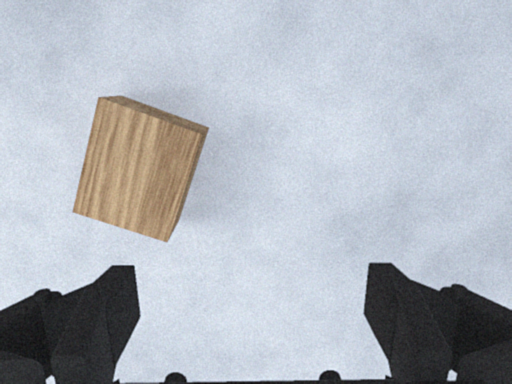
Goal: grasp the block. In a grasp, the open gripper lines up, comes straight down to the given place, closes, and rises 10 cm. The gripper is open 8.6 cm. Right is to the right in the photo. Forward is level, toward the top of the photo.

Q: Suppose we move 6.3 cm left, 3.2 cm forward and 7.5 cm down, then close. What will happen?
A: It's held firmly, and lifts cleanly.

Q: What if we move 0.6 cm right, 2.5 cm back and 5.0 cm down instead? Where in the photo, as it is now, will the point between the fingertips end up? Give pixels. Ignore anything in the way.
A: (262, 277)

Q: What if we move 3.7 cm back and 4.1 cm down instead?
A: (252, 307)

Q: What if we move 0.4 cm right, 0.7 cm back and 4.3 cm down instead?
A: (259, 253)

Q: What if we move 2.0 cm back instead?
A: (252, 334)

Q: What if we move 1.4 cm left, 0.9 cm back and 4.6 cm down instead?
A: (225, 255)

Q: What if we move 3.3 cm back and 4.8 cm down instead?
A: (252, 293)

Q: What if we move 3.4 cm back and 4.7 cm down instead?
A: (251, 294)

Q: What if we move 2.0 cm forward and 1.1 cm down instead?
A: (252, 230)
